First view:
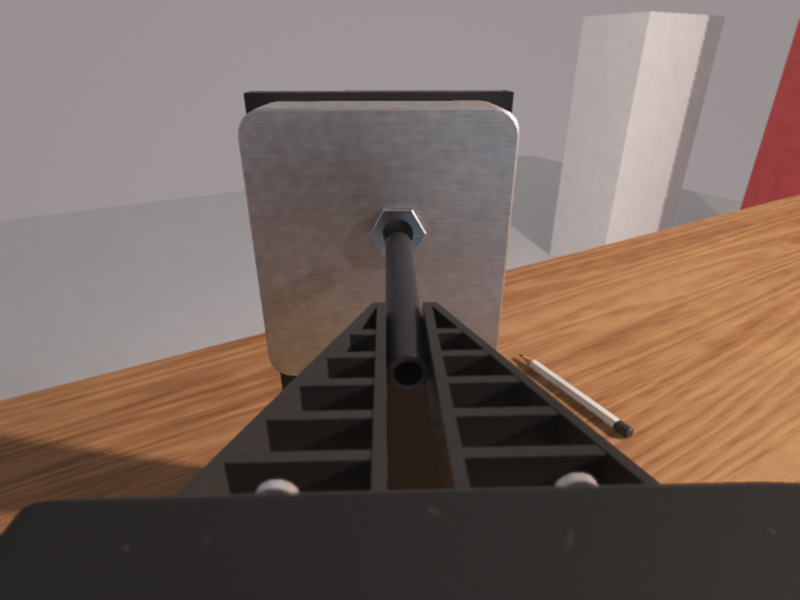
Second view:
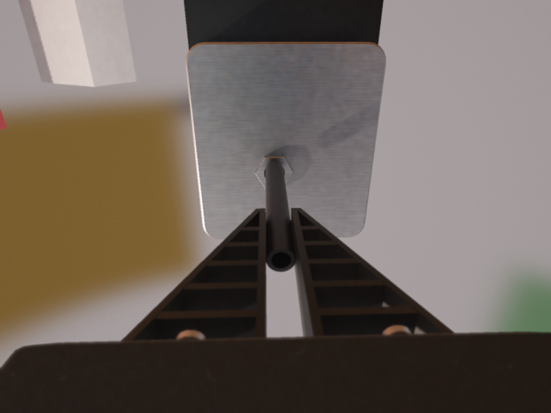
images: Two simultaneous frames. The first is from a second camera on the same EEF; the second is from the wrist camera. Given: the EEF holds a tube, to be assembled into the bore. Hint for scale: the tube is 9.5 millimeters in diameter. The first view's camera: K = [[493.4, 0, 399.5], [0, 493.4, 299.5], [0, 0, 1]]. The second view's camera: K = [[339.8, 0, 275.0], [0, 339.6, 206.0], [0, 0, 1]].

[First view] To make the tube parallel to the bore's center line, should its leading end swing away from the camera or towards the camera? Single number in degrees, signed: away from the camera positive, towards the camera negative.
0
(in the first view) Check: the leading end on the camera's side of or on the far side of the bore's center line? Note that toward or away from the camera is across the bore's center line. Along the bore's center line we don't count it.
Far side
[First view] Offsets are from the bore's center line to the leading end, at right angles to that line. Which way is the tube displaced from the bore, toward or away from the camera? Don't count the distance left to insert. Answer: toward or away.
away
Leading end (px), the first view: (398, 244)
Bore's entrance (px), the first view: (397, 234)
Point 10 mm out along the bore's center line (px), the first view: (398, 243)
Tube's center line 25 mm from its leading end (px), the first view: (400, 271)
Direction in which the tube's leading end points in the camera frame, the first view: [-0.03, -0.44, 0.90]
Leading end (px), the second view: (274, 170)
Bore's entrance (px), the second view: (274, 173)
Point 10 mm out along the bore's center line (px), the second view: (274, 180)
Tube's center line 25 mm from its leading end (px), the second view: (275, 189)
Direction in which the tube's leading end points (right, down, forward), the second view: [-0.03, -0.44, 0.90]
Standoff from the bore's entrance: 3.2 mm
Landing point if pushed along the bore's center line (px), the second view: (274, 168)
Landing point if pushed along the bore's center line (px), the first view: (398, 241)
